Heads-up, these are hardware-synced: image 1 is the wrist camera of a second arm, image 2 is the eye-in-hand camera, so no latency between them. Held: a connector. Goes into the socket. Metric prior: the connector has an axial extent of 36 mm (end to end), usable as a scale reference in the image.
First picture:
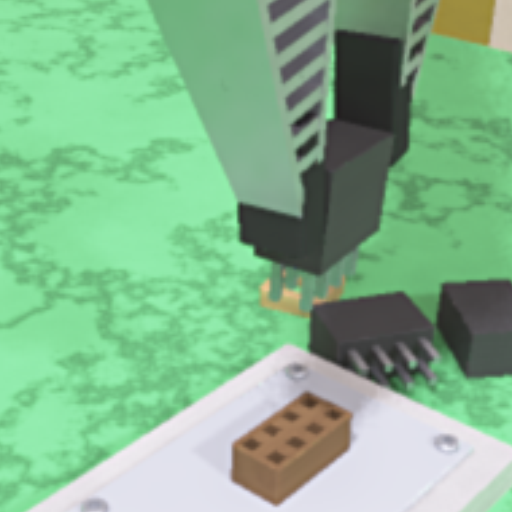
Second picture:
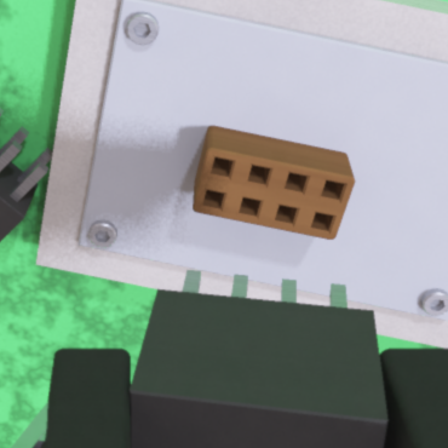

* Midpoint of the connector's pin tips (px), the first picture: (313,286)
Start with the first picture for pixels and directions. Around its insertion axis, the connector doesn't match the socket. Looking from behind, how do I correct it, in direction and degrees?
Clockwise by 11°
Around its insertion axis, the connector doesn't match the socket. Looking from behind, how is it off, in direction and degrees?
Counter-clockwise by 11°
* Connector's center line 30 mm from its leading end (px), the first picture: (327,166)
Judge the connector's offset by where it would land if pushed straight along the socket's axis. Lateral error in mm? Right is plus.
3 mm
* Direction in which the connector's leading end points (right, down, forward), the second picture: [0.17, -0.43, 0.89]
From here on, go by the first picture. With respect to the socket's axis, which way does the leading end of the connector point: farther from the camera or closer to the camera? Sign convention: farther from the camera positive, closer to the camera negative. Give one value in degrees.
-4
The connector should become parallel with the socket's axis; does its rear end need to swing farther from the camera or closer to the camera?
Closer
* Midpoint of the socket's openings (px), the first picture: (293,427)
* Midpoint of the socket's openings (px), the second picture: (272,195)
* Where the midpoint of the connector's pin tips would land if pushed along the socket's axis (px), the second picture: (255,189)
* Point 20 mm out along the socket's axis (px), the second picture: (278,245)
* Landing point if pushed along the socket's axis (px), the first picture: (304,421)
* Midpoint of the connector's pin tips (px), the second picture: (263,302)
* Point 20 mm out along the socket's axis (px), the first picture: (296,363)
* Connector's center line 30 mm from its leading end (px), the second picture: (253,426)
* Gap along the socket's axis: 41 mm
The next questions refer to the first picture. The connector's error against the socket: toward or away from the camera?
Away
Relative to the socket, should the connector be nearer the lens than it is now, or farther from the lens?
Nearer
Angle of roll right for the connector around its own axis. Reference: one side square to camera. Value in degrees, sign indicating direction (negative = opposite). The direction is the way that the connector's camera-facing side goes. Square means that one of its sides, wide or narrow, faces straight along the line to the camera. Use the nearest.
-23
